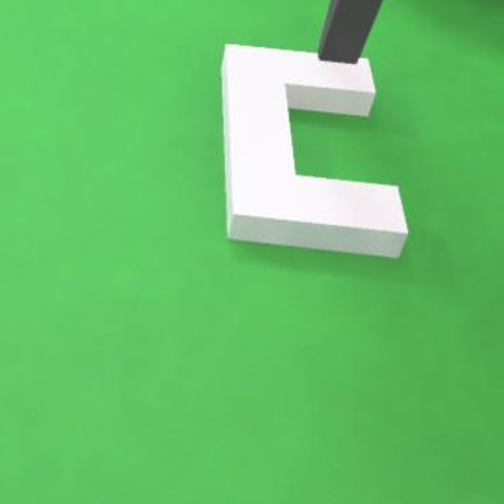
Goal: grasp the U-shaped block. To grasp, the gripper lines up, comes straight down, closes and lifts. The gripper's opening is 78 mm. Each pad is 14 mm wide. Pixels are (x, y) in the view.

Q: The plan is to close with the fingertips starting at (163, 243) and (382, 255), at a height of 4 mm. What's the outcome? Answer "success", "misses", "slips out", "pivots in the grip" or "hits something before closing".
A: hits something before closing
